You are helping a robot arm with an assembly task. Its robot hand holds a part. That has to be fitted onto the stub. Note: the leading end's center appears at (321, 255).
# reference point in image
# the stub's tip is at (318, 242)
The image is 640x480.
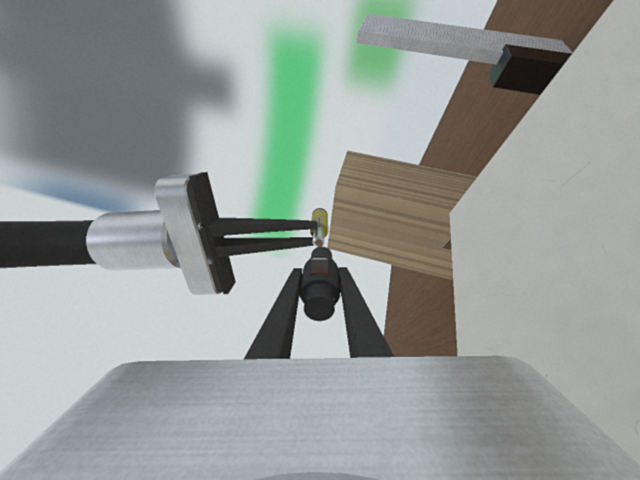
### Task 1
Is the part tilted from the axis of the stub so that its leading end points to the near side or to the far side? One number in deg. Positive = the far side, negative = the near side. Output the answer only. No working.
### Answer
0

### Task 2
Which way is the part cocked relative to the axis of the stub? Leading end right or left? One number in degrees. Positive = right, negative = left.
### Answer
+1

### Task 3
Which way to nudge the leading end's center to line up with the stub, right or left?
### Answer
Left

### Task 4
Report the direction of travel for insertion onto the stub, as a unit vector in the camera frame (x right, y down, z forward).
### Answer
[0.02, -0.42, 0.91]

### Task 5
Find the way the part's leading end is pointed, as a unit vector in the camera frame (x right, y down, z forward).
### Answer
[0.03, -0.43, 0.90]

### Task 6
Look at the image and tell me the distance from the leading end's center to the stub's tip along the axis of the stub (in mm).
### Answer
22.0

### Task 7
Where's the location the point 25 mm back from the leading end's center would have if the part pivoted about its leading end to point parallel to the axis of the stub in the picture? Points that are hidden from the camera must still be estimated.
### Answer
(321, 274)

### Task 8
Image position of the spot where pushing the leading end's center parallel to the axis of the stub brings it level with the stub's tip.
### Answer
(321, 242)
